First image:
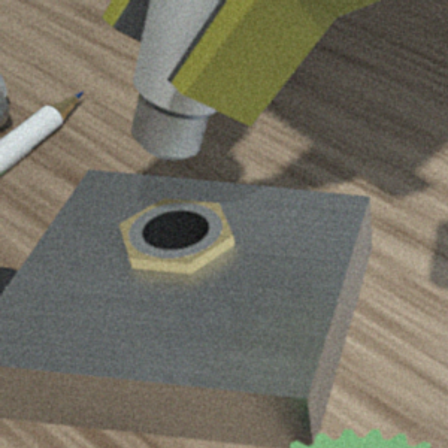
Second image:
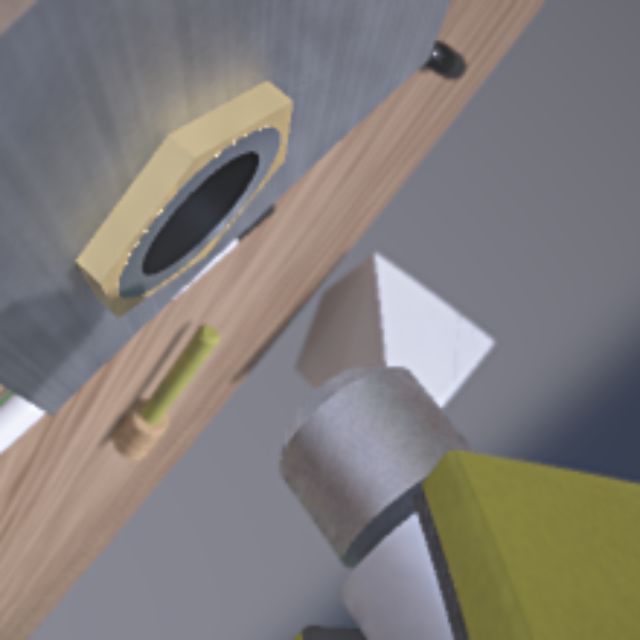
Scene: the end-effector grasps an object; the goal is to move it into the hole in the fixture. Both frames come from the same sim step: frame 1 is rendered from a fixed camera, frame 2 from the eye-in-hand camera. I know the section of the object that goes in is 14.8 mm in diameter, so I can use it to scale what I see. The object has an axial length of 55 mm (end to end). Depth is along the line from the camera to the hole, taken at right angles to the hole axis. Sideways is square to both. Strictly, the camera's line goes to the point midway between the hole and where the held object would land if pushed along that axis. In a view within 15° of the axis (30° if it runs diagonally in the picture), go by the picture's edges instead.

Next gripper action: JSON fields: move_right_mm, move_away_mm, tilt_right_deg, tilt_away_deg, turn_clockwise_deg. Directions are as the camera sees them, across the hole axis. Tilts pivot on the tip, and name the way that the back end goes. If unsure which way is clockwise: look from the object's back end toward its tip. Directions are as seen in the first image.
{"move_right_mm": -1.2, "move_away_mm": -3.8, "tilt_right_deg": -22, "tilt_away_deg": 1, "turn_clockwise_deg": 0}
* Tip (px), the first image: (163, 146)
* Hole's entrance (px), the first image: (175, 229)
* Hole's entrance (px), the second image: (201, 214)
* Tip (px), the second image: (332, 407)
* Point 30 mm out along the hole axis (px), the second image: (443, 464)
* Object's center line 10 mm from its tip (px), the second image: (401, 497)
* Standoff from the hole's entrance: 19.9 mm
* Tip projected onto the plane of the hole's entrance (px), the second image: (170, 245)
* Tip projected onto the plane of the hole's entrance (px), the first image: (179, 219)
